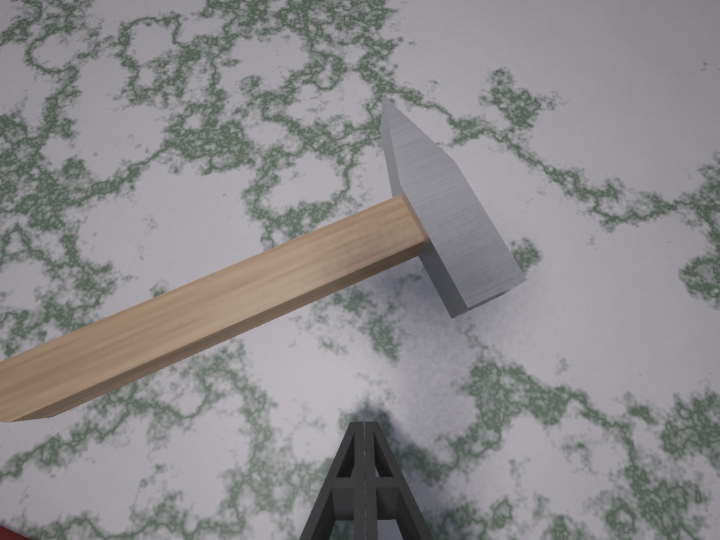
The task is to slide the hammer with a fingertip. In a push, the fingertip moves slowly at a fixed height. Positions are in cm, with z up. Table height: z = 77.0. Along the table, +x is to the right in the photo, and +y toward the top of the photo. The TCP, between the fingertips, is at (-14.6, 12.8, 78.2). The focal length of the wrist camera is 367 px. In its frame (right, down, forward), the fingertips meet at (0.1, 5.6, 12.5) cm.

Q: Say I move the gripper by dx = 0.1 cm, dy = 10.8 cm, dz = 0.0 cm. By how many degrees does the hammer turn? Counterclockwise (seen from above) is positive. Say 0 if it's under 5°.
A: -55

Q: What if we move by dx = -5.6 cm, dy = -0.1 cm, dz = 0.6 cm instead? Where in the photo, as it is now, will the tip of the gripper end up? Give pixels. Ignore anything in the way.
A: (191, 441)

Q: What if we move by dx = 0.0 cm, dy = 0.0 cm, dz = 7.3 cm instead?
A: (365, 508)

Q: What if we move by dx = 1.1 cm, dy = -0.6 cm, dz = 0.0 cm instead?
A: (397, 457)
